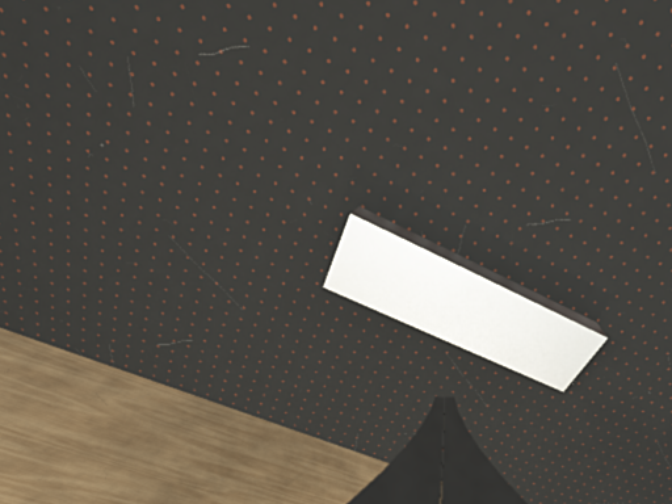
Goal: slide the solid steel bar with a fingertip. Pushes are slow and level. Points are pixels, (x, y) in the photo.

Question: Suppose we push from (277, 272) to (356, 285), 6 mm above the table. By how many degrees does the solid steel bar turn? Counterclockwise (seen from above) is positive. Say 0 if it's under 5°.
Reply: 0
